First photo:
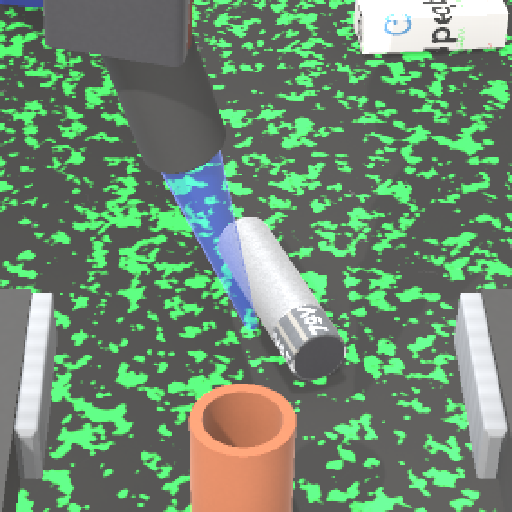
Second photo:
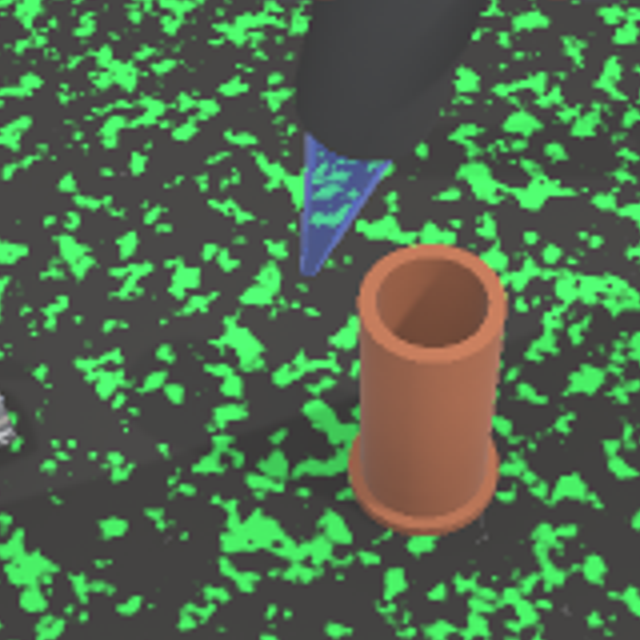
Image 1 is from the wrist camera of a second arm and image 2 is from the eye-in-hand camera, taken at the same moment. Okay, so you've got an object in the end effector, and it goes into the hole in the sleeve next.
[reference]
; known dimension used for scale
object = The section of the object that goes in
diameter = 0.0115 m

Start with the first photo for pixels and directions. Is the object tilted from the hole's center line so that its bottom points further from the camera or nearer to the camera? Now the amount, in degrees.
further, 7.2°
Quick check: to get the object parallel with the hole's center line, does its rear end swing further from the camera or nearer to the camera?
further
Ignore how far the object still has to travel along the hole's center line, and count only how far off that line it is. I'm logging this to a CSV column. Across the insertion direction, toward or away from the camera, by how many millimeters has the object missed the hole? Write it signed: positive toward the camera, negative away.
-16.3
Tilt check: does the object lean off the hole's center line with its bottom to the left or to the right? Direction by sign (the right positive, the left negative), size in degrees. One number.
15.1
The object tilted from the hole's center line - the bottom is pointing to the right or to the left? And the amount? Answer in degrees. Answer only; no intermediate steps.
right, 15.1°
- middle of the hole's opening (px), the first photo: (242,419)
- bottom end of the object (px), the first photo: (251,326)
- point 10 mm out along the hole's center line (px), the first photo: (243,379)
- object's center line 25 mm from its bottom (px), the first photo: (217,233)
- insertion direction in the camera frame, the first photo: [0.00, 0.74, 0.67]
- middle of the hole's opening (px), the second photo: (432,301)
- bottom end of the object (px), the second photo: (309,268)
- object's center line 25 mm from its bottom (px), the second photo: (336,187)
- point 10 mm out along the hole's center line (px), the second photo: (435,258)
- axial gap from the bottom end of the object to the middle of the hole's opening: 9.2 mm
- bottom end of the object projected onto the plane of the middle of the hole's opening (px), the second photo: (311,307)
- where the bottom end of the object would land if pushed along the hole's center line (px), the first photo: (251,362)
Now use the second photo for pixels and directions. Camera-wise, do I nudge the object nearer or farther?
farther
